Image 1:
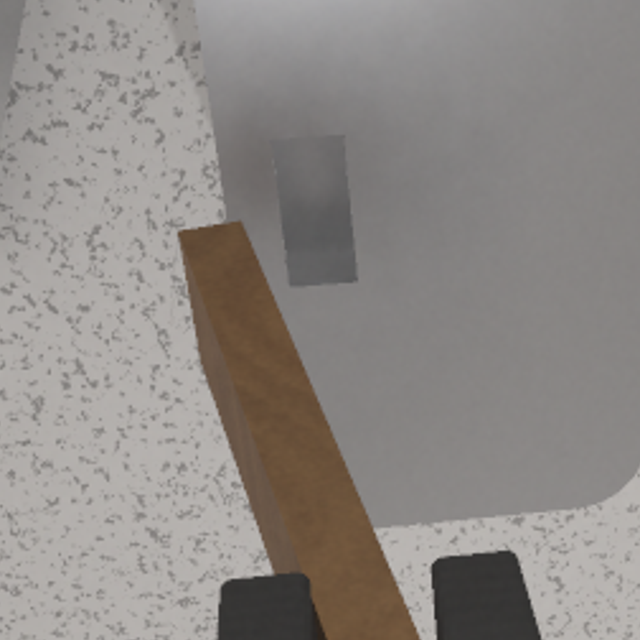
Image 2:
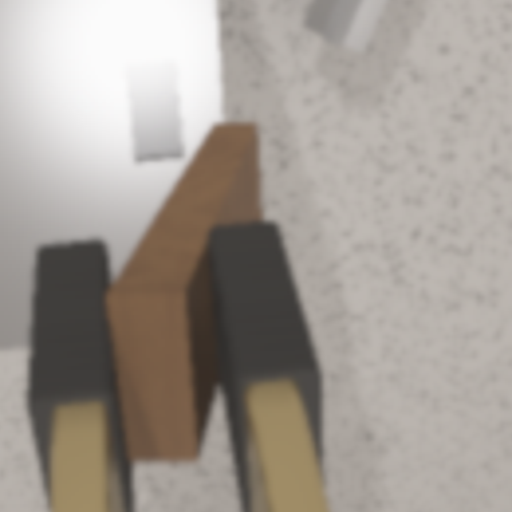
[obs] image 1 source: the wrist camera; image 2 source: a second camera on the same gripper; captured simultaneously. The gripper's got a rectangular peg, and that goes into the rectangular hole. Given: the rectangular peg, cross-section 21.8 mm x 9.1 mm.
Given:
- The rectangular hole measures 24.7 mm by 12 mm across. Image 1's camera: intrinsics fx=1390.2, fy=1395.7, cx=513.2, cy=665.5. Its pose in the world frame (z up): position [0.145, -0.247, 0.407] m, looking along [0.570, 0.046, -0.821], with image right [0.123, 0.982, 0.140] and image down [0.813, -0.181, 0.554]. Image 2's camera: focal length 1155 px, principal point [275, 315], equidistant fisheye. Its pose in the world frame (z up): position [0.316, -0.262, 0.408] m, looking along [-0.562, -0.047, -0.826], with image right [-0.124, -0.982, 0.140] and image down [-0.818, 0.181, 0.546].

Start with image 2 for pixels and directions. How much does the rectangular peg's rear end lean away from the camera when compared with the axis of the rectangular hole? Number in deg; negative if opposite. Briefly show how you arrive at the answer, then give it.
Tip at [238, 175]
50 mm back along its center line: [206, 251]
If it were straight, that would be at [273, 312]
The difference has a component of 65.1 px towards the camera
At about 5.29 px/mm, that's 65.1 / 5.29 = 12.3 mm
Its rear end leans asin(12.3 / 50) = 14° that way, so its tip points away from the camera
=> -14
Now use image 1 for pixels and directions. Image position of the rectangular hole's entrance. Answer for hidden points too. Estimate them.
[315, 213]
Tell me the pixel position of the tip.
[220, 293]
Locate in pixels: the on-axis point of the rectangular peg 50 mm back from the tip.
[301, 506]
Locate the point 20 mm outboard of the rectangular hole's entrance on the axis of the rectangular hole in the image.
[318, 249]
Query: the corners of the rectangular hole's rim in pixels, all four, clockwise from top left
[270, 139], [343, 134], [358, 281], [289, 287]
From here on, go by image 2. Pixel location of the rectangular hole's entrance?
[155, 112]
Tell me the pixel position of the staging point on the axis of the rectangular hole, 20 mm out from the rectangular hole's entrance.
[159, 149]
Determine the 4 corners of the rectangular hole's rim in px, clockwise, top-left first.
[123, 64], [177, 58], [185, 158], [133, 163]
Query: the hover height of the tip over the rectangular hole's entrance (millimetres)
36.4 mm
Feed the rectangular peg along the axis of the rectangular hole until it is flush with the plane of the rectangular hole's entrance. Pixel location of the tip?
[220, 104]
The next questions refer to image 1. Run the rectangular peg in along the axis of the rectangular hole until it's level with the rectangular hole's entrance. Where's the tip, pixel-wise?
[227, 220]
